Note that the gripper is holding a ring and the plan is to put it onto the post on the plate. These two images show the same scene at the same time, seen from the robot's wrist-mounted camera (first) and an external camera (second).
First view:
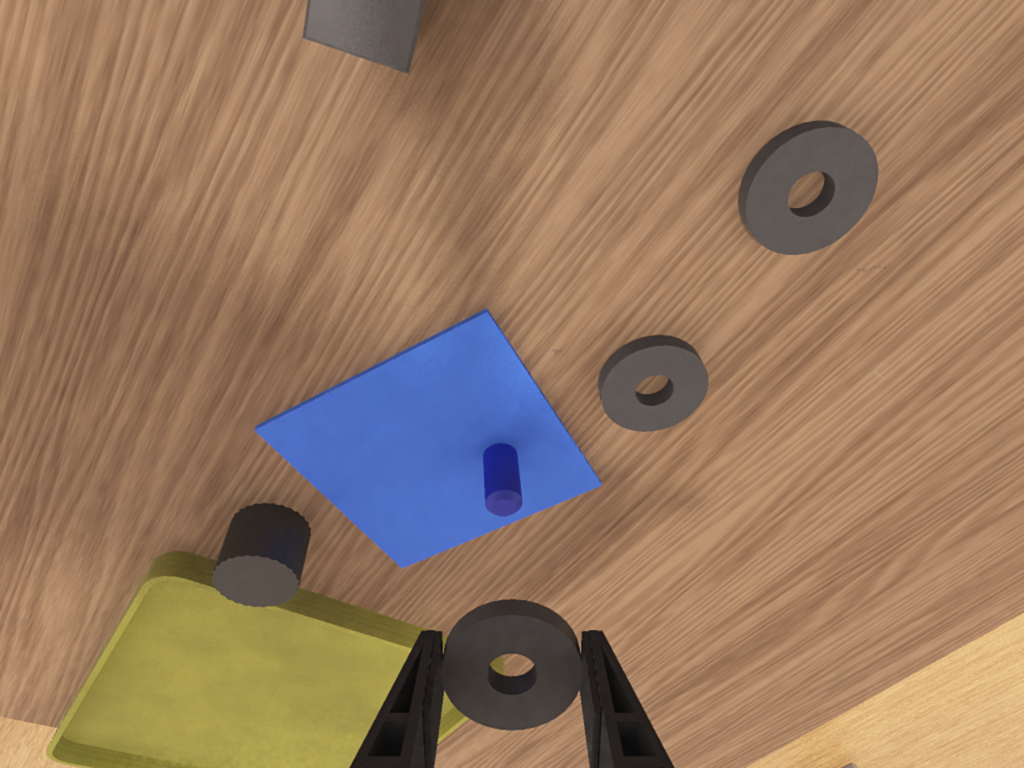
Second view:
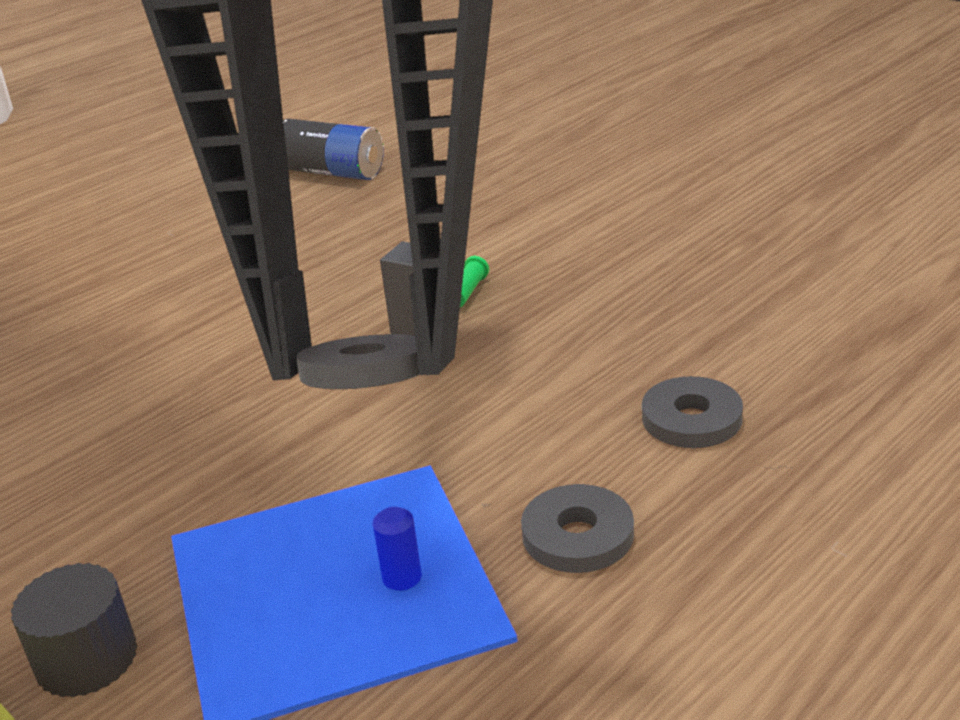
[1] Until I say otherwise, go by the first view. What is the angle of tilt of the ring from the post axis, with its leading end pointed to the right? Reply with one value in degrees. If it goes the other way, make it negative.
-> 2.8

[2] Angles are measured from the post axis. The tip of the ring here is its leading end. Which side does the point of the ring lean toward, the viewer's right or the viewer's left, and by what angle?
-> The viewer's right, 2.8°

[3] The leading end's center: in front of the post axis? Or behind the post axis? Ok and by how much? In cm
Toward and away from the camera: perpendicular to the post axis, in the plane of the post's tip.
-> 0.0 cm

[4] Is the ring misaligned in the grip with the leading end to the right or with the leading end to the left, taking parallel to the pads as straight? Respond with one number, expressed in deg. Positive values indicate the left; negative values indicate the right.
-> 0.0

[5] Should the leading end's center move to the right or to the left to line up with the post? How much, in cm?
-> right, 0.1 cm

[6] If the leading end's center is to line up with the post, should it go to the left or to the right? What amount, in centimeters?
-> right, 0.1 cm

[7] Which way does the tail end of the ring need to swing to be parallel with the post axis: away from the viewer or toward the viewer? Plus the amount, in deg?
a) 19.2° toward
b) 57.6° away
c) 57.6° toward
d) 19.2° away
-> d

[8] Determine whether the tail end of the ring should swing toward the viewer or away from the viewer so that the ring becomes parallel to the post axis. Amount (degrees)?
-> away, 19.2°
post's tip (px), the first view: (504, 508)
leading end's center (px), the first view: (512, 656)
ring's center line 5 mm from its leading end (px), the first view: (512, 671)
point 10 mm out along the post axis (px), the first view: (506, 533)
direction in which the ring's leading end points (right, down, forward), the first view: [0.00, -0.31, 0.95]
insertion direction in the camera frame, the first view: [-0.07, -0.60, 0.80]
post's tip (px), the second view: (392, 515)
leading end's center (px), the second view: (365, 372)
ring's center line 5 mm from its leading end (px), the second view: (363, 353)
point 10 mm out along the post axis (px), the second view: (387, 487)
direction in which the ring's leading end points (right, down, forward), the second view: [0.09, 0.97, 0.23]
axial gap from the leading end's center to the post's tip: 4.8 cm
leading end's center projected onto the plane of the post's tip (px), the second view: (388, 516)
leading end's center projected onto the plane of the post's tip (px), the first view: (501, 509)
